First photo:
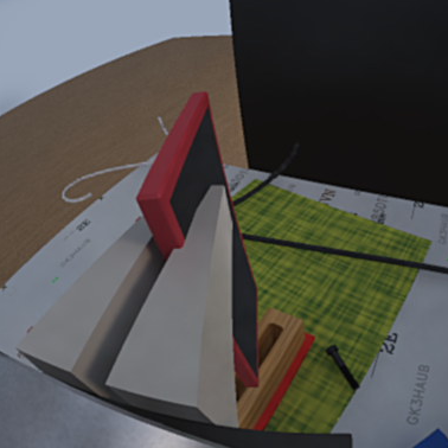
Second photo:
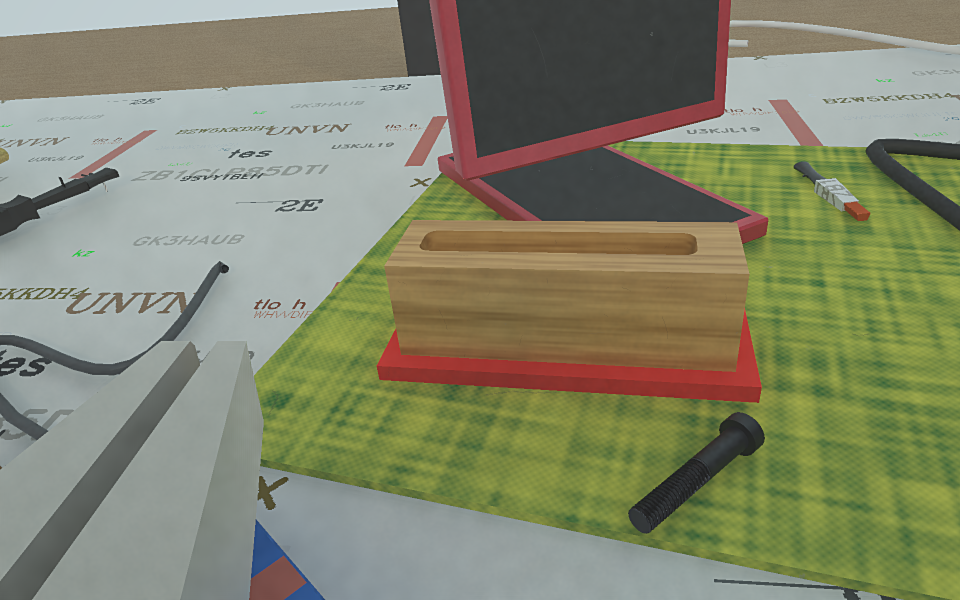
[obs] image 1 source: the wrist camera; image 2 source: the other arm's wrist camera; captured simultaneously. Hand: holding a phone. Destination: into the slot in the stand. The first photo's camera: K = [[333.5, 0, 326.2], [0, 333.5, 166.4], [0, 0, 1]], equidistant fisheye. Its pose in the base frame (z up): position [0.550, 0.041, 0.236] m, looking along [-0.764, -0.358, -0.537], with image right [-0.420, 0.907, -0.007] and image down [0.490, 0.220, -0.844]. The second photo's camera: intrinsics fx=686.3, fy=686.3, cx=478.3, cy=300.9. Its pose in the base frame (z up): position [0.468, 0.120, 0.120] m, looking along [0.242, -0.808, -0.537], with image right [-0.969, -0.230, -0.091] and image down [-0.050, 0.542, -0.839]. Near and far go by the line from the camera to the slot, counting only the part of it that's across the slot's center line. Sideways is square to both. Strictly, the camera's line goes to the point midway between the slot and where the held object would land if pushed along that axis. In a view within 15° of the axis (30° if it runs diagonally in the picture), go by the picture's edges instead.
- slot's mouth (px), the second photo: [553, 242]
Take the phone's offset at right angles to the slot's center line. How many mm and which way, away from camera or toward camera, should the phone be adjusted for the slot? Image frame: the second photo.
1 mm away from the camera.
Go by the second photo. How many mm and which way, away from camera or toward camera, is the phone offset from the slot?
1 mm toward the camera.
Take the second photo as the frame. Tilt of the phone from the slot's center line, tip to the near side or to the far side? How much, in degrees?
near side, 1°
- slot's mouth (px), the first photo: [250, 366]
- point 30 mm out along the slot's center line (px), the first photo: [241, 345]
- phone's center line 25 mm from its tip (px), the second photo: [589, 34]
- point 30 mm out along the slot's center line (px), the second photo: [549, 131]
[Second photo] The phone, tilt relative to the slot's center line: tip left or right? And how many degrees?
right, 2°
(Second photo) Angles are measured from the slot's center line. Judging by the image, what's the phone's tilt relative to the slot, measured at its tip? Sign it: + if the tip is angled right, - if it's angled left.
2°
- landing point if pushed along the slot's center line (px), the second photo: [594, 243]
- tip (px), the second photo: [594, 144]
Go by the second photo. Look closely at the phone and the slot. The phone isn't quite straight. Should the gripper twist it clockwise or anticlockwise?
clockwise
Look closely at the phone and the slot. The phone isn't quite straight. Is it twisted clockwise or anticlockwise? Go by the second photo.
anticlockwise
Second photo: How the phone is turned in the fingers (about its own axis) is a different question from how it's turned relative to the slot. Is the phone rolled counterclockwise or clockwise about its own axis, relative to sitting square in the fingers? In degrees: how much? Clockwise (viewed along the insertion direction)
counterclockwise, 8°
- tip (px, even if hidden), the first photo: [252, 334]
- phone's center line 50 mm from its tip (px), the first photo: [231, 286]
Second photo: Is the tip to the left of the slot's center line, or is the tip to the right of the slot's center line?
right
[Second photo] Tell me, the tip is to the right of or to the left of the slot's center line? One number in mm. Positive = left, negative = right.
-10
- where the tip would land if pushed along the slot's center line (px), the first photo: [259, 353]
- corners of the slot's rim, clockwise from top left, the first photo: [269, 321], [284, 327], [229, 415], [213, 406]
